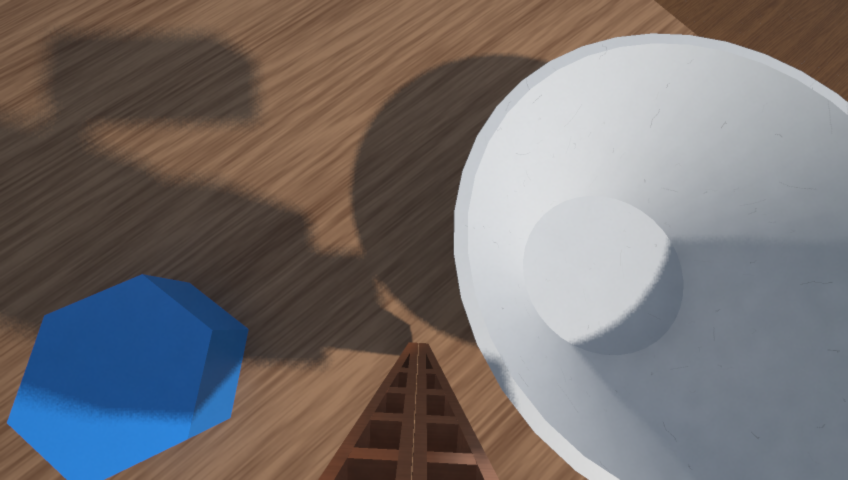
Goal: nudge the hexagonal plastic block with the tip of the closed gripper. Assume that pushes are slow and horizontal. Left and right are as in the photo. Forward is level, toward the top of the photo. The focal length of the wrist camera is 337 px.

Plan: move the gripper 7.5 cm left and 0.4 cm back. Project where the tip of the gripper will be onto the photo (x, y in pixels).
(203, 367)

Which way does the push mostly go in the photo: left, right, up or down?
left

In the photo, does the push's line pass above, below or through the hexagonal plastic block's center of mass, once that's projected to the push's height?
Through it

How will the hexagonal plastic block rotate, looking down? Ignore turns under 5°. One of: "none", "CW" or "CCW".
none
